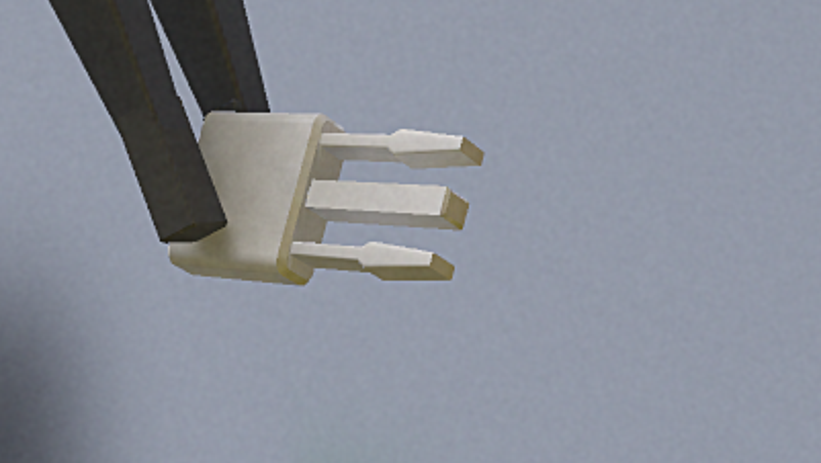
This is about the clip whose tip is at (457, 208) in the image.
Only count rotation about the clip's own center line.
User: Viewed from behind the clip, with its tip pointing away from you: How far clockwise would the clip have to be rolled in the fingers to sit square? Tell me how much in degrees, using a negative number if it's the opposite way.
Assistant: 20
